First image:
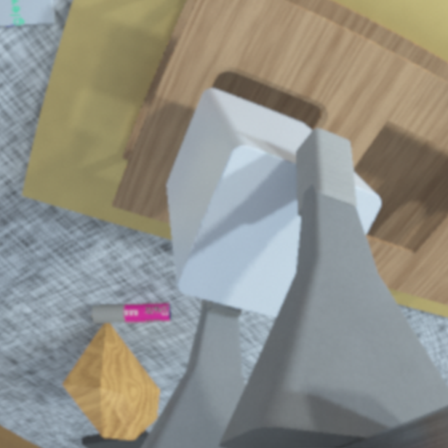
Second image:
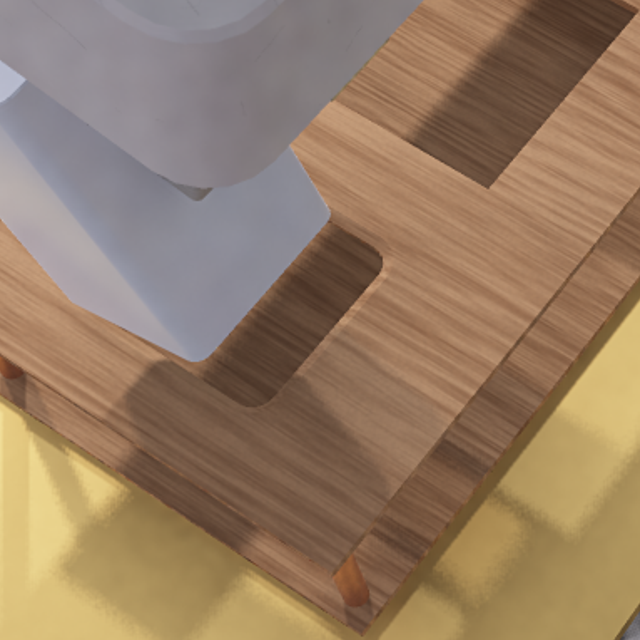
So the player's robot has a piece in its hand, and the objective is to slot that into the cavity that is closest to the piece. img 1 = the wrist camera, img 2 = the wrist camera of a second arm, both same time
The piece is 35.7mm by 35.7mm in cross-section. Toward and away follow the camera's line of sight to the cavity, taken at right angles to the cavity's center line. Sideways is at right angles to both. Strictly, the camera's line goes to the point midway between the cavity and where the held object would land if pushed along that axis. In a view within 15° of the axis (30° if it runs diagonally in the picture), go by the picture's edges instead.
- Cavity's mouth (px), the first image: (250, 135)
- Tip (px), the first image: (237, 157)
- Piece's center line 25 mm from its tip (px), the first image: (251, 186)
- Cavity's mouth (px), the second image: (241, 280)
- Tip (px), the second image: (200, 255)
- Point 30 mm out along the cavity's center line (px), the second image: (202, 188)
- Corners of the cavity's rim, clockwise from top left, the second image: (228, 157), (391, 255), (256, 413), (89, 306)
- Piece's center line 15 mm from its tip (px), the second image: (157, 197)
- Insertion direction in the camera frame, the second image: [-0.02, 0.43, 0.90]
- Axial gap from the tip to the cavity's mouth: 16.3 mm
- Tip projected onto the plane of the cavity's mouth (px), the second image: (221, 303)
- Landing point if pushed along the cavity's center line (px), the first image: (235, 130)
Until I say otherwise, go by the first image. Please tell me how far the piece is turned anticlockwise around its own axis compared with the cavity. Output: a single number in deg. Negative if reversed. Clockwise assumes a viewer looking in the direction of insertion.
0
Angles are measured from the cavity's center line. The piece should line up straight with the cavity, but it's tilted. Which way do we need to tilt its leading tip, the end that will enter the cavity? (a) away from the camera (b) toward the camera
b
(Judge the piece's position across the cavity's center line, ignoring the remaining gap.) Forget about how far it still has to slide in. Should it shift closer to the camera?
No
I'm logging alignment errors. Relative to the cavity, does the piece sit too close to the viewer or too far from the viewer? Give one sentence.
It sits too close to the viewer.
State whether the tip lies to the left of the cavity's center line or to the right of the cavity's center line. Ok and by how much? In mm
4.9 mm left
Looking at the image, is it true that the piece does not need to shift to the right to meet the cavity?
No
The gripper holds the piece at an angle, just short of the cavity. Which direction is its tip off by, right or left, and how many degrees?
Left, 8 degrees
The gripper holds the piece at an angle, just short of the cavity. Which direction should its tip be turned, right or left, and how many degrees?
Right, 8 degrees
